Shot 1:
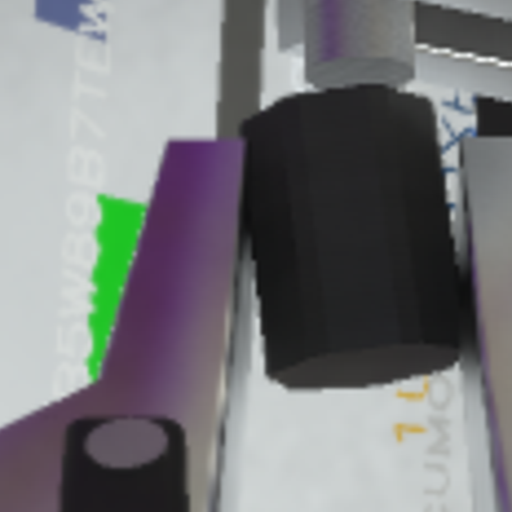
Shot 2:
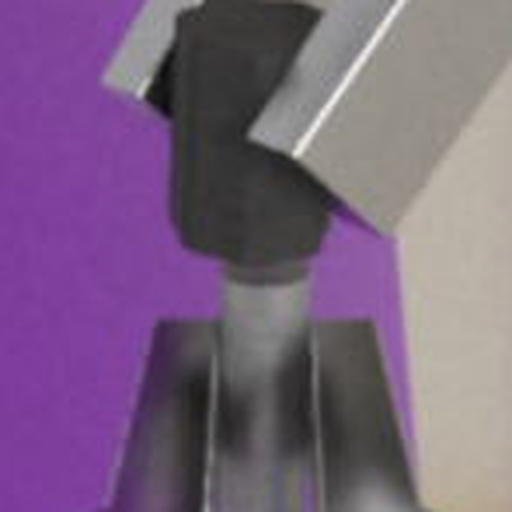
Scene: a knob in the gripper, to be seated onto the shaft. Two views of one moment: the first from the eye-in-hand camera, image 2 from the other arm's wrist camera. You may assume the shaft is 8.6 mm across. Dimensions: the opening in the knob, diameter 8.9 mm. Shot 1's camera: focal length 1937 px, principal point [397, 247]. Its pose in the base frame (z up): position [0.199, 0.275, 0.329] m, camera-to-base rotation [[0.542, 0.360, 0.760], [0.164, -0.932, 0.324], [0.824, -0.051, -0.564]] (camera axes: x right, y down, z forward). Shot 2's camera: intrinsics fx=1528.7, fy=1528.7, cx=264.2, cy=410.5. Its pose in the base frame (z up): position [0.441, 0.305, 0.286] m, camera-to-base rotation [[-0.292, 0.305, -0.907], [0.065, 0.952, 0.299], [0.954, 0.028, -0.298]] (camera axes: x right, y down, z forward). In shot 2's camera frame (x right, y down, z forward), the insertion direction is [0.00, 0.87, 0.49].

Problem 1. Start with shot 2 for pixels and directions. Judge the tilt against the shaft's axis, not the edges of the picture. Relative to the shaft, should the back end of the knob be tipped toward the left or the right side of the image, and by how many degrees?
Toward the left side, 3.6 degrees
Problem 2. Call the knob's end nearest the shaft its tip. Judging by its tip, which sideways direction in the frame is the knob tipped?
Left
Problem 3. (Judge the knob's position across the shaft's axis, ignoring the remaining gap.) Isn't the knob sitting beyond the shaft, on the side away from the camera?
Yes
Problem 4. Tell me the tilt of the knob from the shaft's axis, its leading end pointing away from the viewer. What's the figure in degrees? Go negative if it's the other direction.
4.0
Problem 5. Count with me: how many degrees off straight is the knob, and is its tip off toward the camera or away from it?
4.0 degrees, away from the camera.
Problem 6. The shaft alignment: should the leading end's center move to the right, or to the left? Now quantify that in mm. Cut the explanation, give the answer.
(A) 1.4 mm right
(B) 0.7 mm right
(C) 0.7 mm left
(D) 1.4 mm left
A
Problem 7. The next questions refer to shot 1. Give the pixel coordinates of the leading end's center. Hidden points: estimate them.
[336, 117]
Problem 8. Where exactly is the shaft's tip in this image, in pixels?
[360, 75]
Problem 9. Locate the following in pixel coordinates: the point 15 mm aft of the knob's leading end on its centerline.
[360, 305]
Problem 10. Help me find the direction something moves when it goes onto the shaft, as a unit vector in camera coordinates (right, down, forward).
[-0.04, -0.97, 0.25]
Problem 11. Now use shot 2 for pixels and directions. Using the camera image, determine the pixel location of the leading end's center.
[249, 230]
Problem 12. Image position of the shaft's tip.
[264, 268]
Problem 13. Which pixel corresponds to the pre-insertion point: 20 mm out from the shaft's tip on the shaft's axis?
[265, 58]
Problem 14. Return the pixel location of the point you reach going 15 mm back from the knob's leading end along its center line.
[259, 77]
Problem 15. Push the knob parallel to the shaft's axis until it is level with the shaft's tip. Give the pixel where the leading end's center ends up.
[249, 262]
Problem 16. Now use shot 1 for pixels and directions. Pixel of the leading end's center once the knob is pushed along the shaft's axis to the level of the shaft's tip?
[334, 77]
